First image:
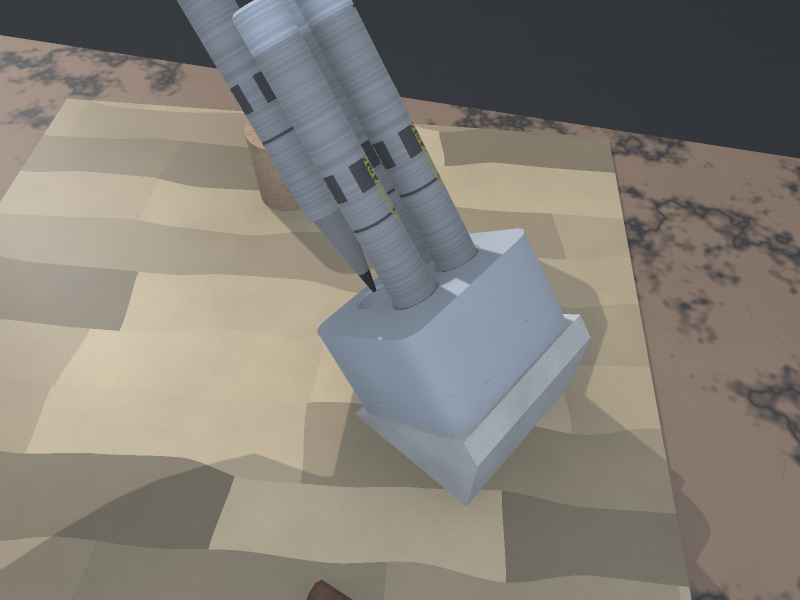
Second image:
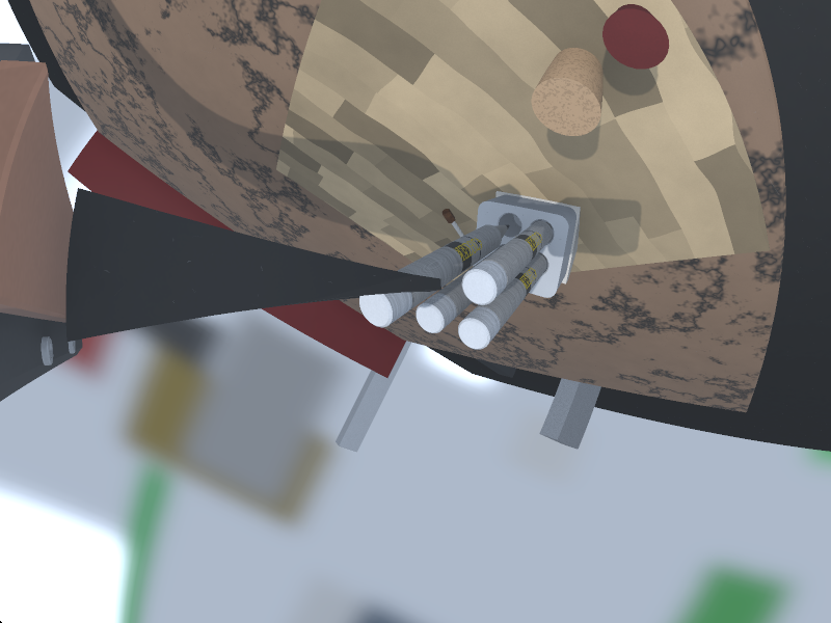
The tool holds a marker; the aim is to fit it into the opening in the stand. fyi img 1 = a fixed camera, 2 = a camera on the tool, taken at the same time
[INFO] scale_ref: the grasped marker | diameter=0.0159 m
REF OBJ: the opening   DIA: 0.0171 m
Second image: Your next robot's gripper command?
It's lined up and straight, so push it straight in.
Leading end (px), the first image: (374, 291)
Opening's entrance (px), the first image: (377, 294)
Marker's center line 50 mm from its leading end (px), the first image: (306, 173)
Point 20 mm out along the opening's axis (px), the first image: (351, 249)
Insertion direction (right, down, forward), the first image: [0.46, 0.82, 0.34]
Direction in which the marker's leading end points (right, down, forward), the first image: [0.46, 0.82, 0.35]
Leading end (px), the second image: (508, 225)
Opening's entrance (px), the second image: (509, 225)
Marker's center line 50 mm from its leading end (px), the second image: (479, 243)
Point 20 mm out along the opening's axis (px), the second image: (499, 231)
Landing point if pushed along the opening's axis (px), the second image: (509, 225)
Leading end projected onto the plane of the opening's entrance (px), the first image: (376, 294)

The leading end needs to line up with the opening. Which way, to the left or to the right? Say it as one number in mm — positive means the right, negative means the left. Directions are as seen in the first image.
+0.2

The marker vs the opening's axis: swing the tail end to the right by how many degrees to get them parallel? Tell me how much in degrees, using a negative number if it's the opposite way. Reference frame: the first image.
0

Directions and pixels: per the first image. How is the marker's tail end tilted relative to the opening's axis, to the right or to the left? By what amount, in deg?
0°
